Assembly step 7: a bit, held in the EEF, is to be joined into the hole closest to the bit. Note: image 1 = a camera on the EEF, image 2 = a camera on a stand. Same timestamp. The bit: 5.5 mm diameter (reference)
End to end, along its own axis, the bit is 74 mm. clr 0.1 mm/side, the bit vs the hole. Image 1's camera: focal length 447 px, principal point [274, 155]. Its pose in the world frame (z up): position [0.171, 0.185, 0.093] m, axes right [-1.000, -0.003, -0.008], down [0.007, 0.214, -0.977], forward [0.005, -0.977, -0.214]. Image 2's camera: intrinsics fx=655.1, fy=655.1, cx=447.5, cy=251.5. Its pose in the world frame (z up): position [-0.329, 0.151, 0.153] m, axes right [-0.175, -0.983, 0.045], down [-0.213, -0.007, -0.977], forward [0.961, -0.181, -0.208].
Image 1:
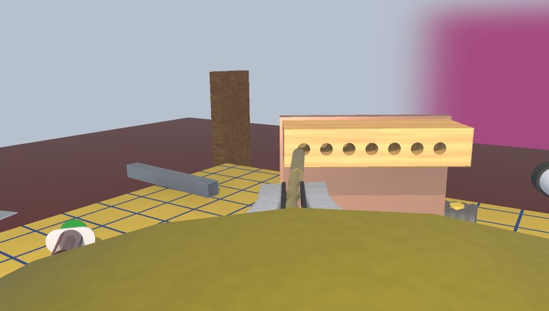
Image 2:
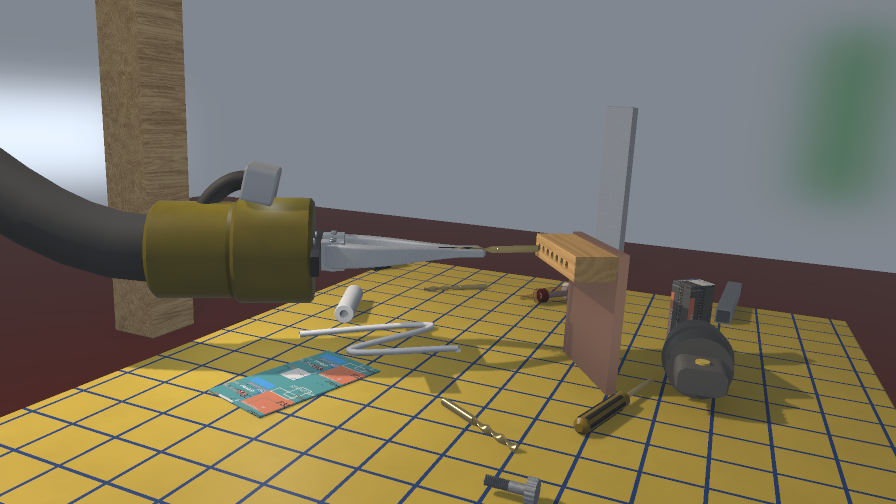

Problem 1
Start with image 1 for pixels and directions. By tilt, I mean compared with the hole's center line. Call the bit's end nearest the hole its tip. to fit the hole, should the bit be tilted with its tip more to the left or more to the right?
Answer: left
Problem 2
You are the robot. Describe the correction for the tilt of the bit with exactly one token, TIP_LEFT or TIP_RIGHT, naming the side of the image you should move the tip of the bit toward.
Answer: TIP_LEFT
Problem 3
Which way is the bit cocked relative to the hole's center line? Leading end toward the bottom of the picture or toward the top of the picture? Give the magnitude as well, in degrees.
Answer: 2.8 degrees up
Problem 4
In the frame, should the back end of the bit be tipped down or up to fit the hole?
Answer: up
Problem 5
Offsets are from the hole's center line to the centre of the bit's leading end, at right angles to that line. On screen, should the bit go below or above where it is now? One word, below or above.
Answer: above
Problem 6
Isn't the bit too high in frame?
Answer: No
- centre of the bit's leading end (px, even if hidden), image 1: [298, 153]
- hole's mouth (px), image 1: [303, 149]
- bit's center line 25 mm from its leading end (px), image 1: [296, 169]
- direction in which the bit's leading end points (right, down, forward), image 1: [0.08, -0.26, 0.96]
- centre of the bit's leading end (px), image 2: [537, 248]
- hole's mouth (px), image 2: [539, 246]
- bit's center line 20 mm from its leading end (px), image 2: [513, 249]
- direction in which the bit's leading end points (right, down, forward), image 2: [1.00, -0.02, 0.10]
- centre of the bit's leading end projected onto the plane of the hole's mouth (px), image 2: [538, 248]
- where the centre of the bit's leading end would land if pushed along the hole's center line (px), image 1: [298, 153]
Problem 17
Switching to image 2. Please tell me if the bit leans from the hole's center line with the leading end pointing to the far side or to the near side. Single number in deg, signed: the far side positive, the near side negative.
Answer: -5.0
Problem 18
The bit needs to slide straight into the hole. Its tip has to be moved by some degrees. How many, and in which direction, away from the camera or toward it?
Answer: 5.0 degrees, away from the camera.
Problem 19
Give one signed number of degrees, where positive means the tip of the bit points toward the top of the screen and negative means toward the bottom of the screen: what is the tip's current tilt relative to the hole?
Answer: 1.8
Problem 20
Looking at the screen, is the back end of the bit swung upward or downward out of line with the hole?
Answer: downward
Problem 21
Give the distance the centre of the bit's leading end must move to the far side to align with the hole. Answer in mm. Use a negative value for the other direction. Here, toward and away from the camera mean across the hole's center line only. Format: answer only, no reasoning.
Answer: -2.6
